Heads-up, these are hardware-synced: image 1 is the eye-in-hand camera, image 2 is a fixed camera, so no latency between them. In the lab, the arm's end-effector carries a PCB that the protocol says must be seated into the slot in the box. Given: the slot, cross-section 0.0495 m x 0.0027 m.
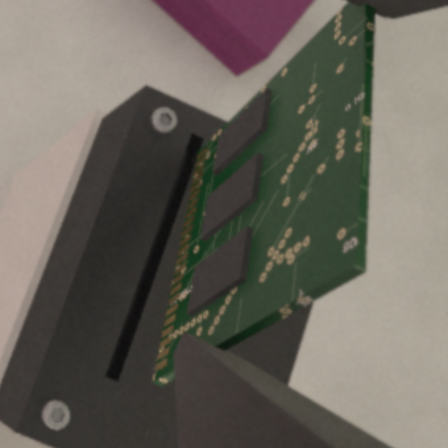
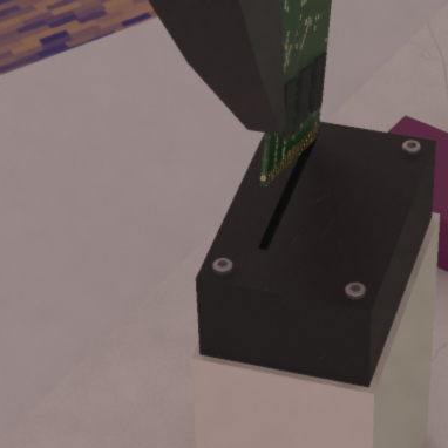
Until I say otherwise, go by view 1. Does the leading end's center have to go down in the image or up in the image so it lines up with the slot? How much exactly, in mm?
up, 1.5 mm

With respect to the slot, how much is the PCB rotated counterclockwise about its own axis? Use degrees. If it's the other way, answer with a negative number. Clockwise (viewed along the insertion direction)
-1

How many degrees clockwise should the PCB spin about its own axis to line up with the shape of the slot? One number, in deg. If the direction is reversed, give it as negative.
-1

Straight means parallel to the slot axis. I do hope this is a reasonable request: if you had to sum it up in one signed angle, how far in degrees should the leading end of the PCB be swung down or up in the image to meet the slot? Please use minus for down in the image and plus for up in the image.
+18°

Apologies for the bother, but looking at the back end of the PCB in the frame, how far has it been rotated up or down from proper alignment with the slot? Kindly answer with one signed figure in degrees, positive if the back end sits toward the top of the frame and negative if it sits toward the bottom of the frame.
+18°

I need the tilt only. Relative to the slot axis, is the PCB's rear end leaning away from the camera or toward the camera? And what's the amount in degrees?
away, 12°

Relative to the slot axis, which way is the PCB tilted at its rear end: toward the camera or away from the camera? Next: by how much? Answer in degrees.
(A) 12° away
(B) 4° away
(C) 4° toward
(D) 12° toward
A

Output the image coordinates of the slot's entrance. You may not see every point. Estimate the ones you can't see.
(156, 253)

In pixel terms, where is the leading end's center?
(181, 257)

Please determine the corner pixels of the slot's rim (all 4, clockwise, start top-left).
(191, 132), (204, 138), (118, 382), (104, 376)

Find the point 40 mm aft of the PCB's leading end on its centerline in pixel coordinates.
(335, 132)

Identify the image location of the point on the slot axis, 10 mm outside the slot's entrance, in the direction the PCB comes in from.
(178, 249)

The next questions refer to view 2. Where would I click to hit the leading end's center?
(290, 161)

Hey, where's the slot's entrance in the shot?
(289, 189)

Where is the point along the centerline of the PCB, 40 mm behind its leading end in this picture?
(304, 7)

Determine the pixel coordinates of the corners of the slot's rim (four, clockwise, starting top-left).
(309, 131), (319, 133), (267, 250), (257, 248)

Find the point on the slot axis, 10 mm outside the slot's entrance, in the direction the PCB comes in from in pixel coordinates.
(288, 159)

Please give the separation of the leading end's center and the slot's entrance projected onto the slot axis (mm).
10.6 mm

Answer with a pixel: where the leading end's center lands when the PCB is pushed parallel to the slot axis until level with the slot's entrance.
(290, 193)

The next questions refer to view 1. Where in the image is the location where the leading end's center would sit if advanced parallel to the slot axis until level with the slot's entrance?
(157, 261)
